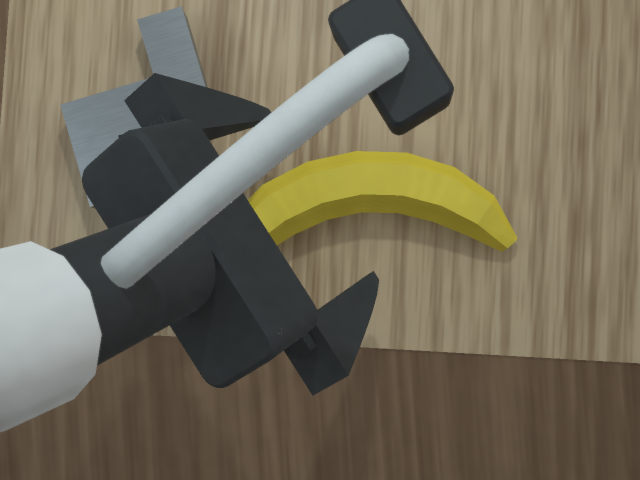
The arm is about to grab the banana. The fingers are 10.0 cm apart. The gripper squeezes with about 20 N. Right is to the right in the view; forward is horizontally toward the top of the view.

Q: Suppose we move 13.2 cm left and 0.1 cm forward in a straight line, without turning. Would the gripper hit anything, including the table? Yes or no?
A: No
